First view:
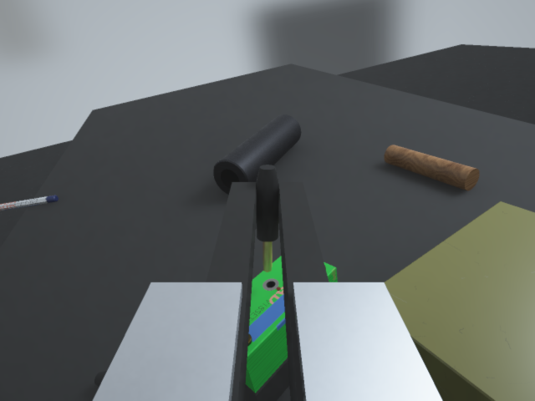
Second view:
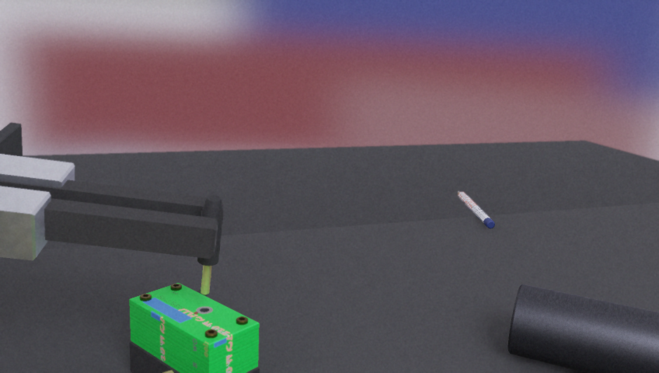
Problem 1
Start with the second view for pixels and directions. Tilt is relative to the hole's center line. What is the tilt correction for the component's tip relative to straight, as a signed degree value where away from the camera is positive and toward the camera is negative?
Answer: -10°
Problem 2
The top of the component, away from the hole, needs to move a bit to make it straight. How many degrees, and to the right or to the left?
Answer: 4° to the left
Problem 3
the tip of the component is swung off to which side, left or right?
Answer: left
